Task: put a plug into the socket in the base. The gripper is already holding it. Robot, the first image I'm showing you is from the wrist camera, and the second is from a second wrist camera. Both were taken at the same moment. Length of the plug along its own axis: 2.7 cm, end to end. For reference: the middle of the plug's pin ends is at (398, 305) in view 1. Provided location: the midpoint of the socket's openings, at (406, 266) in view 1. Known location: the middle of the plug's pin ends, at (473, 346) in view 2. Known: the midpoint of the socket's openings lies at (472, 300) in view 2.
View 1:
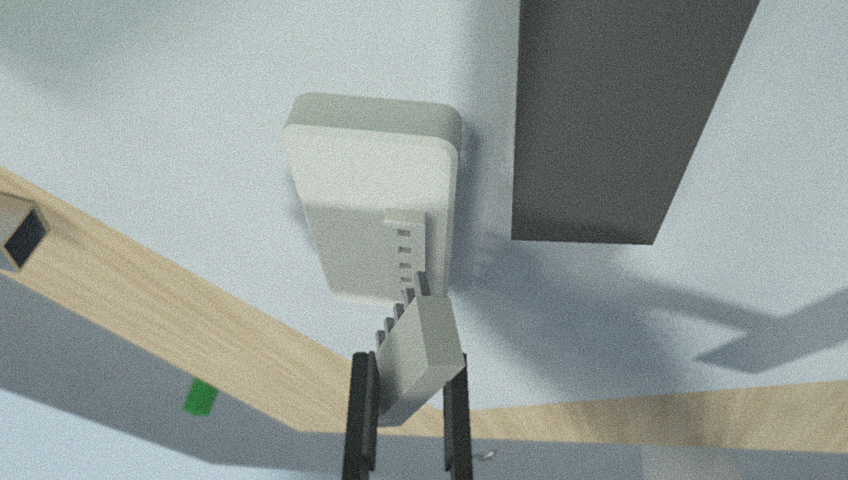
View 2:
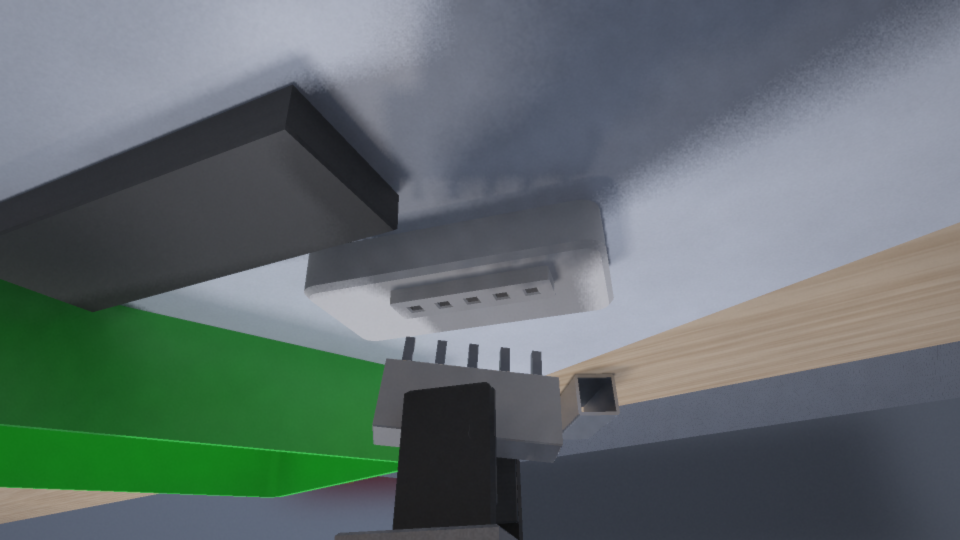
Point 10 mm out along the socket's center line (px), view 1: (400, 296)
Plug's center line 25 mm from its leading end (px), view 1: (411, 394)
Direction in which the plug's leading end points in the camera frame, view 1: [-0.16, -0.80, 0.58]
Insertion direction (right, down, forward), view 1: [0.13, -0.81, 0.58]
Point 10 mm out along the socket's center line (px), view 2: (473, 336)
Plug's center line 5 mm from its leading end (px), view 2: (472, 363)
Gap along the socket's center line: 12.8 mm
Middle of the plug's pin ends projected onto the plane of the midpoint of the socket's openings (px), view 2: (472, 301)
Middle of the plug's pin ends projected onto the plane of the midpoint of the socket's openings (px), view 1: (405, 266)
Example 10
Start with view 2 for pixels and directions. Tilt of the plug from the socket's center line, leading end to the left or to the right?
Right
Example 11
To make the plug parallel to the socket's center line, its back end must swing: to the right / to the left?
Right
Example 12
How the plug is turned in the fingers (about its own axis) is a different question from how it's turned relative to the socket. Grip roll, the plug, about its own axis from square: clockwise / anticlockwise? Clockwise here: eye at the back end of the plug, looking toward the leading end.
Clockwise
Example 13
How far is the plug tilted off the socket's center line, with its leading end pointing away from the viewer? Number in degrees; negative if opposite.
16
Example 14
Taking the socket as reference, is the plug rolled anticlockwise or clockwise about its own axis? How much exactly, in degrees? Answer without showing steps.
Clockwise, 23°
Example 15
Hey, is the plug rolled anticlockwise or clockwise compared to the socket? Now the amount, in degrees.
Clockwise, 23°
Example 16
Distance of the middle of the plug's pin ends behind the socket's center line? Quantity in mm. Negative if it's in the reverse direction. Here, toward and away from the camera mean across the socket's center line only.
0.2
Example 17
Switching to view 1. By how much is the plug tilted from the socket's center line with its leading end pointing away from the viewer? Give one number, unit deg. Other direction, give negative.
2
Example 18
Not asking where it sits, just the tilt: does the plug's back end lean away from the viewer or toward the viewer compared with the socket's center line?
Toward
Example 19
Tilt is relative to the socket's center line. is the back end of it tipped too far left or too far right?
right
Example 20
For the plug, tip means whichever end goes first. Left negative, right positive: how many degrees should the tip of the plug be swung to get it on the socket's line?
17°
